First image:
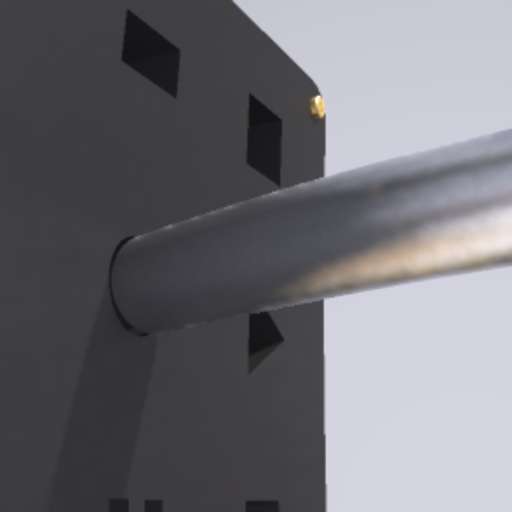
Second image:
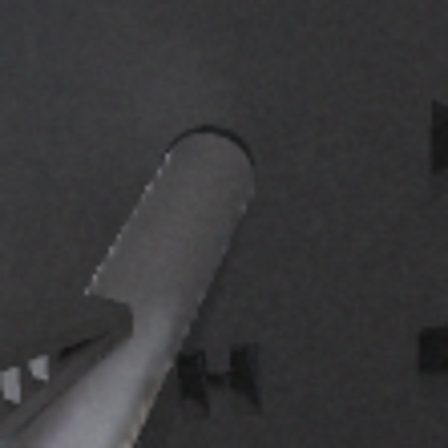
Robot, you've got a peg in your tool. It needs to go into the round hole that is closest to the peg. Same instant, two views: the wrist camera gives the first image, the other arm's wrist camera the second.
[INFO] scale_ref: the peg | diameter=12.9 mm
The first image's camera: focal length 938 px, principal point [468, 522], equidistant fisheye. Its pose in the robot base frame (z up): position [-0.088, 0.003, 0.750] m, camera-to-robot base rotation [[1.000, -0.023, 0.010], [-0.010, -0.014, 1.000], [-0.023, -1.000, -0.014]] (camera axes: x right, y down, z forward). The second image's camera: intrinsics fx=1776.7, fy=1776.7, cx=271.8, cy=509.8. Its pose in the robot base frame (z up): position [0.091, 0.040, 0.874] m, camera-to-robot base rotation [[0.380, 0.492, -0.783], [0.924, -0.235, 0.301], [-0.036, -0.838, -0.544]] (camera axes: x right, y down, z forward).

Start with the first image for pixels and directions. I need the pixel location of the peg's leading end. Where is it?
[151, 284]
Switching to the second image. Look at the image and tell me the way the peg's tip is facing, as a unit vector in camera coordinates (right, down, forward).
[0.18, -0.55, 0.81]
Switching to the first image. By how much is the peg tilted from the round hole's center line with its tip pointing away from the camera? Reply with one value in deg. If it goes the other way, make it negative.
18
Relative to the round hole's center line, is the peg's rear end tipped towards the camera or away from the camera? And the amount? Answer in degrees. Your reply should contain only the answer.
18° towards
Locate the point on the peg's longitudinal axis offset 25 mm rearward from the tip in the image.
[293, 246]
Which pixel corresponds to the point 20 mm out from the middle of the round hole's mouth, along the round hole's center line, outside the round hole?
[276, 265]
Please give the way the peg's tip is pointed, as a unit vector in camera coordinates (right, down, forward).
[-0.84, 0.00, 0.54]
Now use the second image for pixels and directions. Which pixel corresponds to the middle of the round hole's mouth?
[207, 171]
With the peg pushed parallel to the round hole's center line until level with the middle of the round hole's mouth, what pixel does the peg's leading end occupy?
[207, 171]
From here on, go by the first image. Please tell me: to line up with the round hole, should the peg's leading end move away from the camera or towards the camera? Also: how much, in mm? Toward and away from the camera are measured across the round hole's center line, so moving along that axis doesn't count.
0.1 mm away
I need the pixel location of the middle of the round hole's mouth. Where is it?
[138, 286]
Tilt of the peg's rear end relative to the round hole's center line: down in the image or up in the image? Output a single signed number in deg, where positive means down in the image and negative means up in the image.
-4
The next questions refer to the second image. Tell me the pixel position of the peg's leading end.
[208, 177]
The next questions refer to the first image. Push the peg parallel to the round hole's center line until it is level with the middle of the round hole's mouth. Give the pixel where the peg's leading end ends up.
[137, 286]
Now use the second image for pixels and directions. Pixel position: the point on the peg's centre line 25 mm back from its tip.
[166, 256]
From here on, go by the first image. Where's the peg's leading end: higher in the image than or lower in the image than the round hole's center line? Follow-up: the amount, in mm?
0.0 mm
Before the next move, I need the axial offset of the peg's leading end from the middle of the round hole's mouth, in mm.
2.2
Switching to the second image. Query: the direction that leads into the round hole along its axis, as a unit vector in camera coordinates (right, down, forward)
[-0.13, -0.54, 0.83]
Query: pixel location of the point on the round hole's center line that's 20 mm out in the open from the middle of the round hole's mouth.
[223, 229]
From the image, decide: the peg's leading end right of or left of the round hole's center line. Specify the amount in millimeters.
0.1 mm left
